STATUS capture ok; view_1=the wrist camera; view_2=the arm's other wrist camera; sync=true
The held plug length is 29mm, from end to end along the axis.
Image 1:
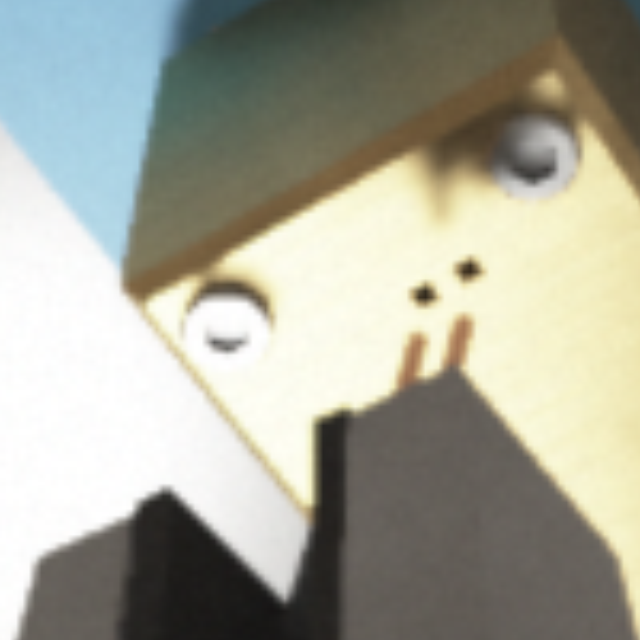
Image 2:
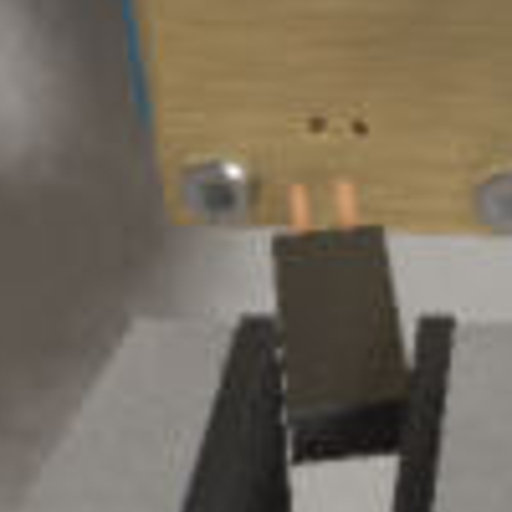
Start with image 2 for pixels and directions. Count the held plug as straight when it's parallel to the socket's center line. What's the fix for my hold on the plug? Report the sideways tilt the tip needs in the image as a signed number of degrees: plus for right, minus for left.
13°
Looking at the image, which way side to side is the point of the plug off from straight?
Left
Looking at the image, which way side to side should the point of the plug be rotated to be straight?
Right
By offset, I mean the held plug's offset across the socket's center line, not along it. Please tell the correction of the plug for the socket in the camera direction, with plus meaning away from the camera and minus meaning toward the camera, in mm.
-1 mm
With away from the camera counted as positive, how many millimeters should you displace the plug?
-1 mm
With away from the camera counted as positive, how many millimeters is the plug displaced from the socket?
1 mm
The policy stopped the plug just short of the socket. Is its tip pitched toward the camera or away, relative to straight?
Its tip is pitched away from the camera.
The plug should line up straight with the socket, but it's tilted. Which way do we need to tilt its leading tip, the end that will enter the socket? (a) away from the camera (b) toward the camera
b
